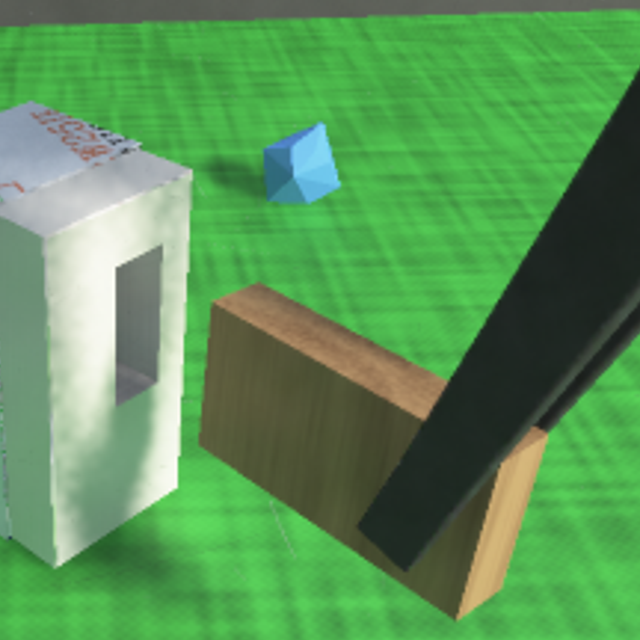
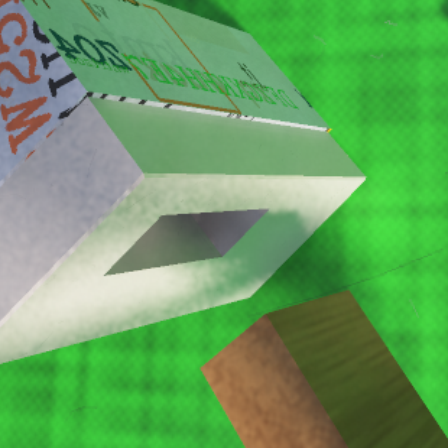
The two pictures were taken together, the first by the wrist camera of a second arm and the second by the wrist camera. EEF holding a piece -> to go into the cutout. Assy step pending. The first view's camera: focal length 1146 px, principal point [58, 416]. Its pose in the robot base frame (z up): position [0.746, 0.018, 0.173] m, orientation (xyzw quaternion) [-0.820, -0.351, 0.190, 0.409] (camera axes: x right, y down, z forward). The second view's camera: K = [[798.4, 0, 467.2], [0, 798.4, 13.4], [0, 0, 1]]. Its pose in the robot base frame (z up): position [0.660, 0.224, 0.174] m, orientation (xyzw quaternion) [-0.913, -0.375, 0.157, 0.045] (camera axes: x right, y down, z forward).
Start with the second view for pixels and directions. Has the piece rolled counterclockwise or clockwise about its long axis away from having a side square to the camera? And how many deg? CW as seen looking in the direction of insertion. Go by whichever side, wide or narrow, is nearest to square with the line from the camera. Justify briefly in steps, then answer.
Across its tip, its midline runs from [254, 348] to [312, 300]
Square to the camera, that would run from [249, 349] to [315, 300]
So it's rolled about 25° counterclockwise
=> Counterclockwise, 25°
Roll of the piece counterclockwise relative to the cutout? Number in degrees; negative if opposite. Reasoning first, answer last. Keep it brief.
Across its tip, its midline runs from [254, 348] to [312, 300]
Matched to the cutout, that would run from [255, 348] to [311, 300]
So it's rolled about 2° clockwise
=> -2
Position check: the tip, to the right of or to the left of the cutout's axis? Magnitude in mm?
Right, 2.9 mm
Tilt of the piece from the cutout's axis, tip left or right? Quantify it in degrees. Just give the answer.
Right, 5°
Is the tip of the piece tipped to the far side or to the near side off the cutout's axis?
Near side
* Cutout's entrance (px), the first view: [138, 328]
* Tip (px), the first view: [227, 365]
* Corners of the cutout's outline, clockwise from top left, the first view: [116, 266], [162, 243], [158, 382], [115, 407]
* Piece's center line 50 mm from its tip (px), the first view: [445, 497]
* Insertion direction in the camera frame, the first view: [-0.68, -0.42, 0.60]
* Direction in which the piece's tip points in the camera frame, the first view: [-0.61, -0.46, 0.64]
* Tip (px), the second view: [283, 324]
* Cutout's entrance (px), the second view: [195, 238]
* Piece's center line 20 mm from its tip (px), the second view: [353, 436]
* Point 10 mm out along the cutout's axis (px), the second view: [230, 284]
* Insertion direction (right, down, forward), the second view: [-0.67, -0.67, 0.32]
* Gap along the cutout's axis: 20.8 mm
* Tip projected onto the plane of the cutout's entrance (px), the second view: [209, 226]
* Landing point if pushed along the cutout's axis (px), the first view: [148, 325]
